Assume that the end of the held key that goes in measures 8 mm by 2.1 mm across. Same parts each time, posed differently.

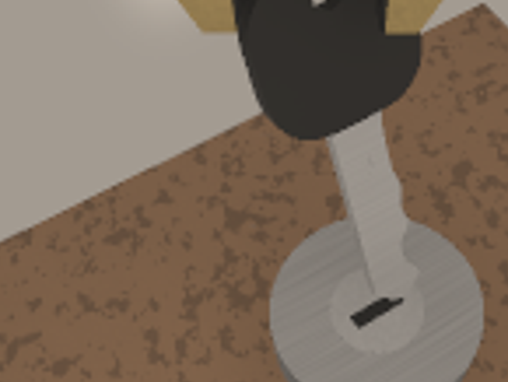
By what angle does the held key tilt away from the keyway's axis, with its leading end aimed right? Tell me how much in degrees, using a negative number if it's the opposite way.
16
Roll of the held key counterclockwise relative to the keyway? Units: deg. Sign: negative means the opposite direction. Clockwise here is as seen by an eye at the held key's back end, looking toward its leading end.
0
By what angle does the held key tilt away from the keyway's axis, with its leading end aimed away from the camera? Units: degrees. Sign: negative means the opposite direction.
-21
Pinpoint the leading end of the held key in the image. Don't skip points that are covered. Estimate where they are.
(398, 292)
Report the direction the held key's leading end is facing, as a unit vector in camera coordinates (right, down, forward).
[0.23, 0.86, 0.46]

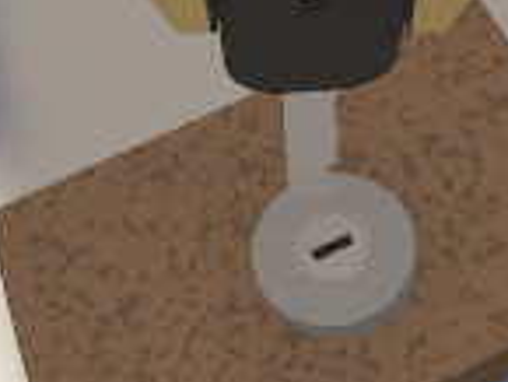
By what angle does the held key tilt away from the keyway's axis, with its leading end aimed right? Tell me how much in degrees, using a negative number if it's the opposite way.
-9
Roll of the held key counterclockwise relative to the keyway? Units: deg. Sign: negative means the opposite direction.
-18
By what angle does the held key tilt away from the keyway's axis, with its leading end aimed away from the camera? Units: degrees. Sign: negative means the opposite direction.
0
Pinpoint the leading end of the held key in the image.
(313, 193)
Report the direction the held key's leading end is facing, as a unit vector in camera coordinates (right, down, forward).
[0.00, 0.59, 0.81]

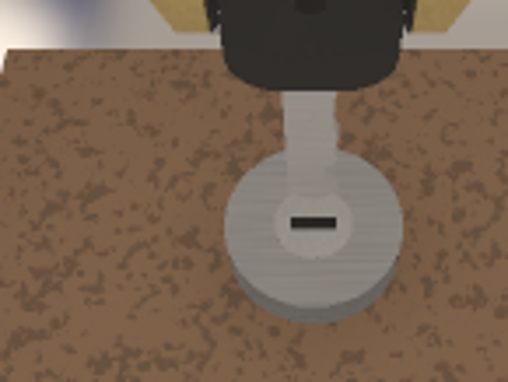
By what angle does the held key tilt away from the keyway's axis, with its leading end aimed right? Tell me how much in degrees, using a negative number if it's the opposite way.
0
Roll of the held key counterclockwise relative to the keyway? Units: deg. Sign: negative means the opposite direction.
0
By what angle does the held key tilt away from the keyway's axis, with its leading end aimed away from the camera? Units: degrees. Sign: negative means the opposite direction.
0
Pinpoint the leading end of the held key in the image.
(313, 193)
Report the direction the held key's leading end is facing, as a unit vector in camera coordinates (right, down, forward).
[0.00, 0.59, 0.81]

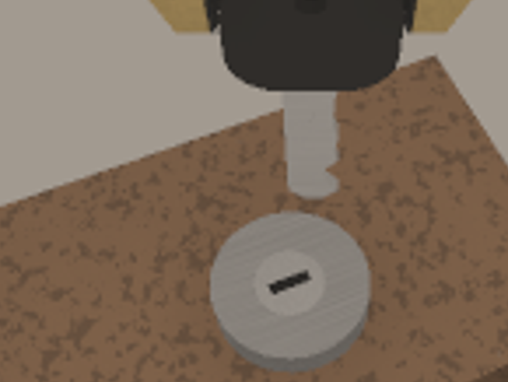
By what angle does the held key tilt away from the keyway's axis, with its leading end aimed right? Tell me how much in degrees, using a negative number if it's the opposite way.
-1
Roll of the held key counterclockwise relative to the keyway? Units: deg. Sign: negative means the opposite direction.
-23
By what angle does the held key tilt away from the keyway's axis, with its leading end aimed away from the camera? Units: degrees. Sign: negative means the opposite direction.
2
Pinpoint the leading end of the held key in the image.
(313, 193)
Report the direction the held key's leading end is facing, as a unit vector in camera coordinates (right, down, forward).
[0.00, 0.59, 0.81]

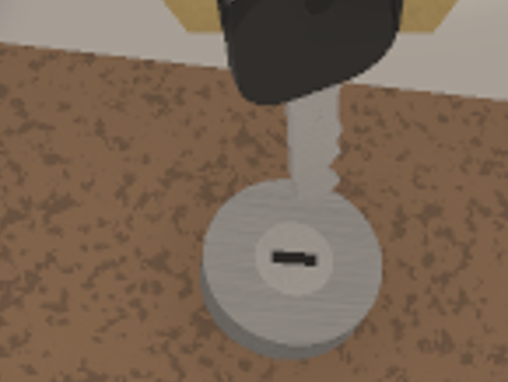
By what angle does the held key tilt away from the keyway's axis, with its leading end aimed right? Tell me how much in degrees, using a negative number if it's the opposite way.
10
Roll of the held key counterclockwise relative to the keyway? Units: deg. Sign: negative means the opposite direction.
24
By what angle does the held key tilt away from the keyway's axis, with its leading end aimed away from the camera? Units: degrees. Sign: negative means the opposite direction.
4
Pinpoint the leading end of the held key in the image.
(316, 193)
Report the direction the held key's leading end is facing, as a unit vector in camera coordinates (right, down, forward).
[0.00, 0.59, 0.81]

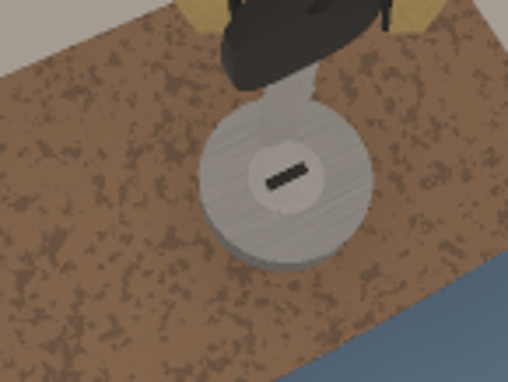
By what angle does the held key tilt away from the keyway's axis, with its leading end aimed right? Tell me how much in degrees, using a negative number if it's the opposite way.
0
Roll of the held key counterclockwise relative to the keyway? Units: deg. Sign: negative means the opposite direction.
2
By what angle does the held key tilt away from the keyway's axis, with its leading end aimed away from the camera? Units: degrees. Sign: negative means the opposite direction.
0
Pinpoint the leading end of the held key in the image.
(280, 137)
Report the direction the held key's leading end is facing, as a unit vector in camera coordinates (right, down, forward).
[-0.12, 0.41, 0.91]

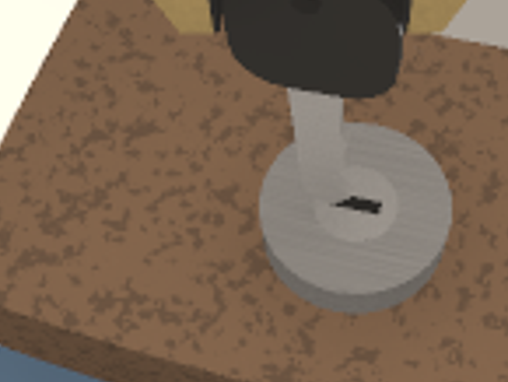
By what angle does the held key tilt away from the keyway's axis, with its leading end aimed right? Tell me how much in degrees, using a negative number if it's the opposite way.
3
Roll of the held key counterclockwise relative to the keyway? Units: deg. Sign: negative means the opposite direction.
0
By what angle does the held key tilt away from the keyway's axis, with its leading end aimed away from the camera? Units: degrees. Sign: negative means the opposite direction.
0
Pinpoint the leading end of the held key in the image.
(329, 196)
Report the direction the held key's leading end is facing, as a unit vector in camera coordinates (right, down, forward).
[0.06, 0.60, 0.79]

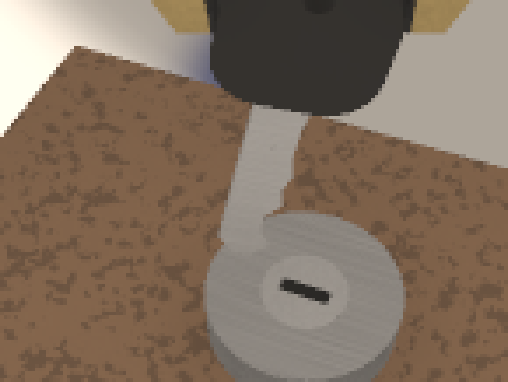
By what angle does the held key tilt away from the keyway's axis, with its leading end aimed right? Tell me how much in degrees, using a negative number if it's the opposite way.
-11
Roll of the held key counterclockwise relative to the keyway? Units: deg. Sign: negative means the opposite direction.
19
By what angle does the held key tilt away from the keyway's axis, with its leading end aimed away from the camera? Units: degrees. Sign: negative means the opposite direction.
-3
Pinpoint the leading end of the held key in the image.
(241, 247)
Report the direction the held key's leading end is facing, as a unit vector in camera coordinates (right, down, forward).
[-0.25, 0.75, 0.62]
